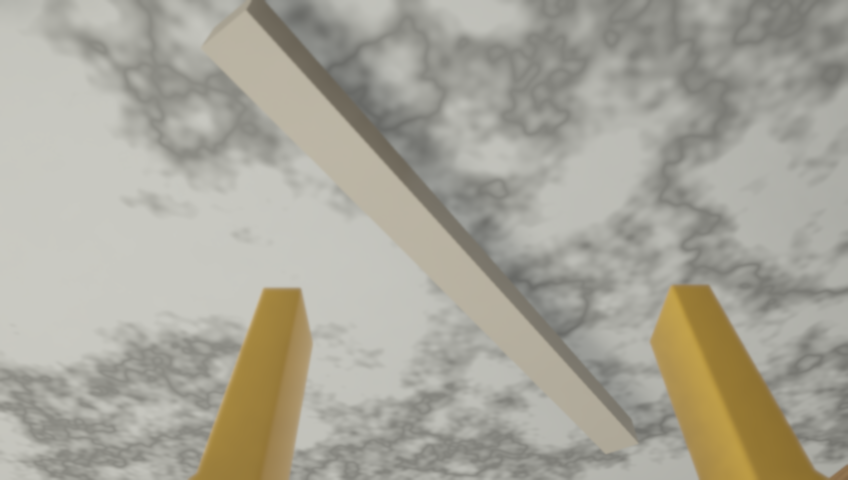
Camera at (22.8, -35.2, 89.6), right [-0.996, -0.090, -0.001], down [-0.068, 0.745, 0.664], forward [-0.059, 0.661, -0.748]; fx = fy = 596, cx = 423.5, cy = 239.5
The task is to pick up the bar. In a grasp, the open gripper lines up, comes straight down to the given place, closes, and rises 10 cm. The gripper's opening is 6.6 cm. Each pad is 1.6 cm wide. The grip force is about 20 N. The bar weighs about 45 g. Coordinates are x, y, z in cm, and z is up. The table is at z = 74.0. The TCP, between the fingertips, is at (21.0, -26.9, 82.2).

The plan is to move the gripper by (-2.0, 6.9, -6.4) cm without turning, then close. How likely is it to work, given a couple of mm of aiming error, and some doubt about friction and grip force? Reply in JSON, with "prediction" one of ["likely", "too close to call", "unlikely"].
{"prediction": "unlikely"}

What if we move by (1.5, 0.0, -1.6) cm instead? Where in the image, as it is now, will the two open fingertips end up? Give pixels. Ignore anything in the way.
(244, 254) and (564, 251)

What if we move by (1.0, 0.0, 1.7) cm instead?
(235, 390) and (632, 387)

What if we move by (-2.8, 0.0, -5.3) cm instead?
(447, 167) and (704, 164)
